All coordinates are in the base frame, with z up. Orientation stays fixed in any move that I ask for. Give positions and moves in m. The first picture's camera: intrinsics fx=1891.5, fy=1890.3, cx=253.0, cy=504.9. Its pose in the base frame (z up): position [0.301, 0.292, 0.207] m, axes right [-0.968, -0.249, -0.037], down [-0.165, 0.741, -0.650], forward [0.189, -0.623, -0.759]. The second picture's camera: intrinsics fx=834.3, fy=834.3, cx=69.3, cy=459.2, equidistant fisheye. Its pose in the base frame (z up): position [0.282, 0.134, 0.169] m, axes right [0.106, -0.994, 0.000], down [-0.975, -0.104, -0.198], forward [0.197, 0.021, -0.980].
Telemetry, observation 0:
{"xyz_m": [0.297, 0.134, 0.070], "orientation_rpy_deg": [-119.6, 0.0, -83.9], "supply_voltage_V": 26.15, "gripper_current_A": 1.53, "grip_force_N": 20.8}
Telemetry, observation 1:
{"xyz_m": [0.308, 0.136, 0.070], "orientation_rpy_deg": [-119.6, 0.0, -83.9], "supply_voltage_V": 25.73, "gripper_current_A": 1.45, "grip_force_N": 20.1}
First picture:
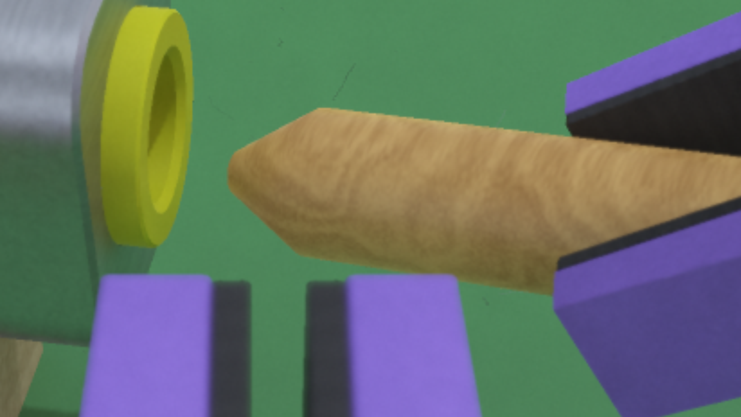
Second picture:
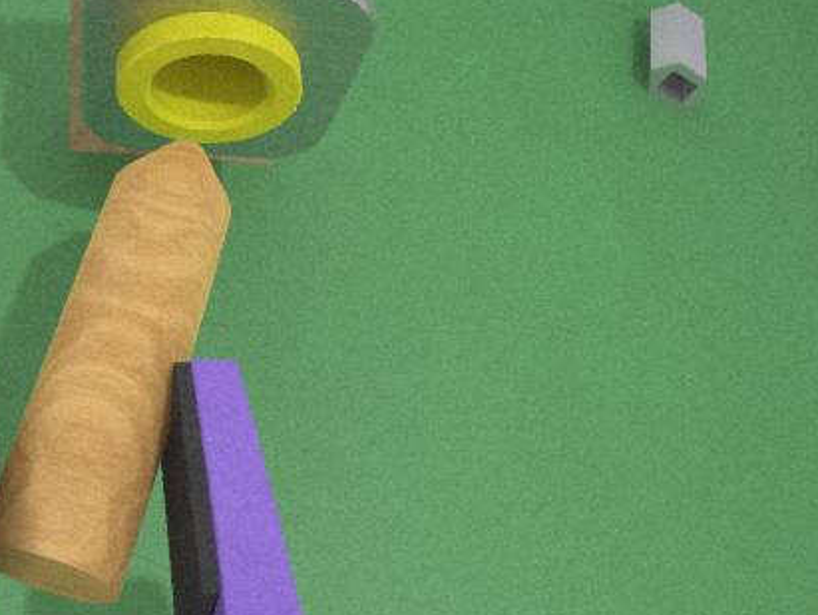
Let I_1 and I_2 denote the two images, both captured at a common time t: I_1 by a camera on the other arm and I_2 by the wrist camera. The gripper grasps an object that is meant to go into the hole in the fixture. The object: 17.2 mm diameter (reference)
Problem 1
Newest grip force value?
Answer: 20.1 N
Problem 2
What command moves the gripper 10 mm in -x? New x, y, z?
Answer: [0.298, 0.136, 0.070]
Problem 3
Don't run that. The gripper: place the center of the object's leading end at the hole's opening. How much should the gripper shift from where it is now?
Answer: [0.009, -0.003, 0.003]
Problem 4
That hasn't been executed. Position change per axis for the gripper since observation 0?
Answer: [0.011, 0.002, 0.000]
